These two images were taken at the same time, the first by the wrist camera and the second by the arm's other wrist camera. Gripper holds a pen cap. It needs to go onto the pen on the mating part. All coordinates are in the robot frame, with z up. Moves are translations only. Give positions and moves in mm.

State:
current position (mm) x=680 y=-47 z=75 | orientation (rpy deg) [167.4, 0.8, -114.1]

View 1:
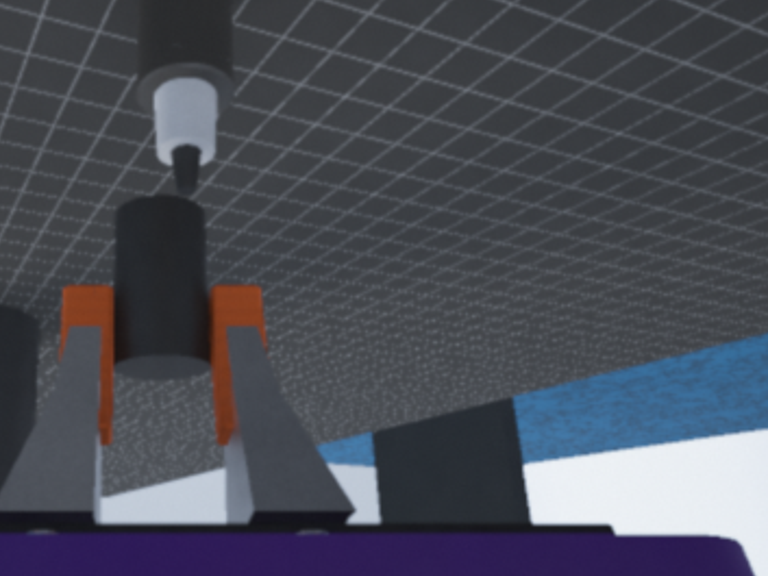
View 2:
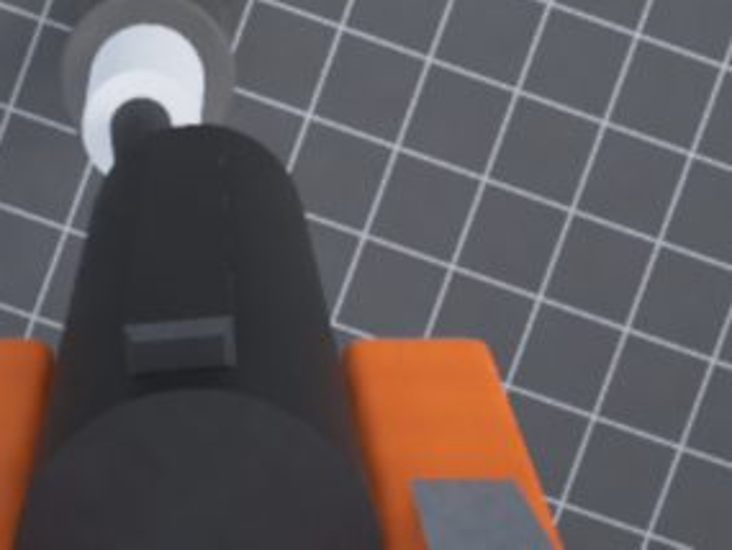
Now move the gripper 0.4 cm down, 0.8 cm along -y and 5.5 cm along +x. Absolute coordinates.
x=735 y=-55 z=71
